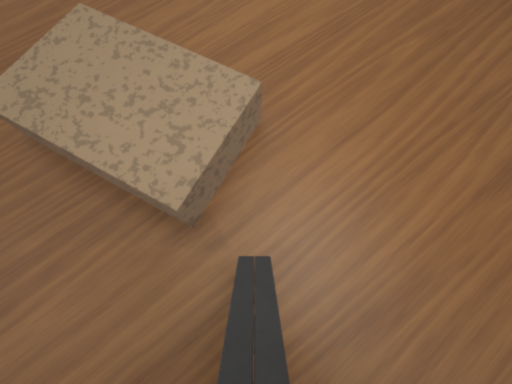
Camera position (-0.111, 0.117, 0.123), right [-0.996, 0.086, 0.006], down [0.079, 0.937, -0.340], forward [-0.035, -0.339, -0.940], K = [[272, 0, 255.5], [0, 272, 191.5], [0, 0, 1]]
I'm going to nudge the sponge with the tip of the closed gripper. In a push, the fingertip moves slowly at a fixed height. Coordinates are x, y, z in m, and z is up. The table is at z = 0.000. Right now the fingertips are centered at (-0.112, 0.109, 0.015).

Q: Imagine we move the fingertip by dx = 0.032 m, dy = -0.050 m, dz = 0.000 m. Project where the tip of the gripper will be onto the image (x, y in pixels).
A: (171, 157)

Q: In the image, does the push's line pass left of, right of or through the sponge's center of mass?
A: Through it

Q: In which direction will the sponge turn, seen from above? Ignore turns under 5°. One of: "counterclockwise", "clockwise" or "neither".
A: neither
